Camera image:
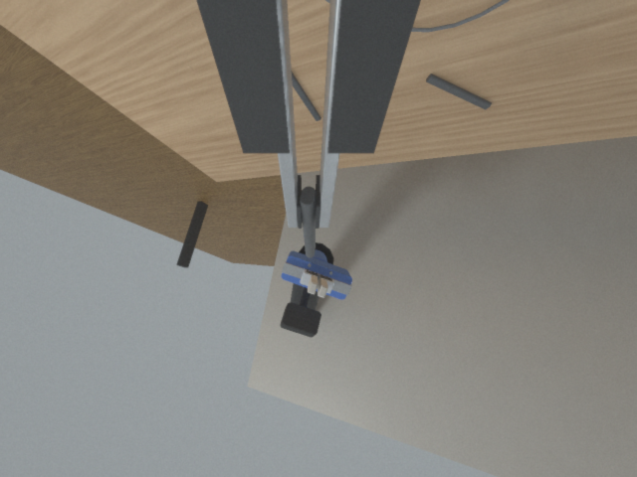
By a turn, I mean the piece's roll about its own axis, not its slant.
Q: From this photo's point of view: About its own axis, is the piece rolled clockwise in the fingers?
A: Yes
